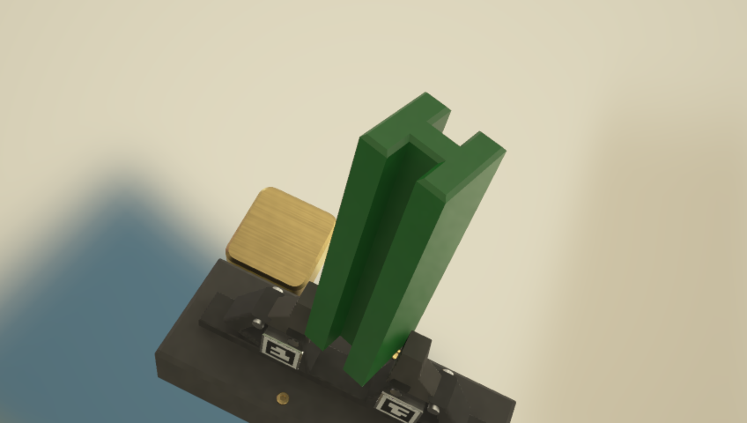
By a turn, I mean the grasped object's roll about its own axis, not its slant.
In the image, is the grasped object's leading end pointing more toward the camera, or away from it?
toward

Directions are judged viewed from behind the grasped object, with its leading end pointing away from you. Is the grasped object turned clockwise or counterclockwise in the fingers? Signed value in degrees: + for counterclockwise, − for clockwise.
18

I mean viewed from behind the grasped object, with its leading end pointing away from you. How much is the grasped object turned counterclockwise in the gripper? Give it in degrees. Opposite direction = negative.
18
